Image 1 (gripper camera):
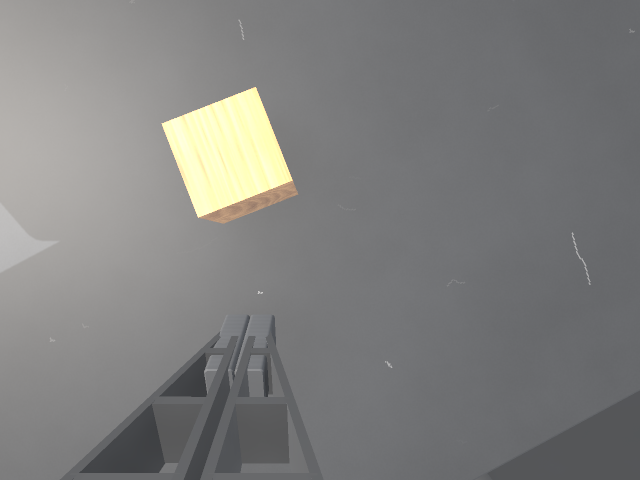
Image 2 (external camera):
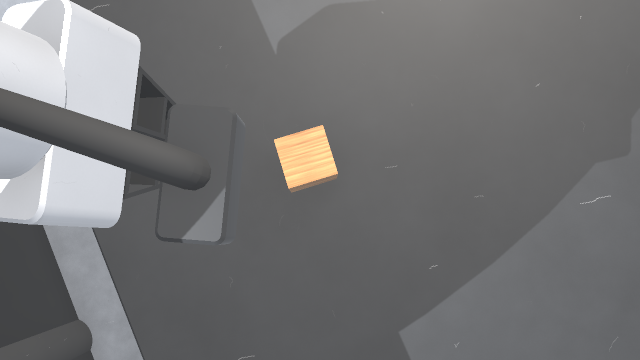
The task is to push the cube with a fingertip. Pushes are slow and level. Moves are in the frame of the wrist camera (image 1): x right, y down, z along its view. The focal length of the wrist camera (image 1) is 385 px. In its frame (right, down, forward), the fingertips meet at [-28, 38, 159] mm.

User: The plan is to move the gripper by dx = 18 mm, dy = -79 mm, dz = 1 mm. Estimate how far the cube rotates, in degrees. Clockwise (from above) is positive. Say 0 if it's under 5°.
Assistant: -45

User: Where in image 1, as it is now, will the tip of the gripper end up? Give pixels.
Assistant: [294, 142]

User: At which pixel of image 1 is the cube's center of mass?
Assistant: [237, 163]
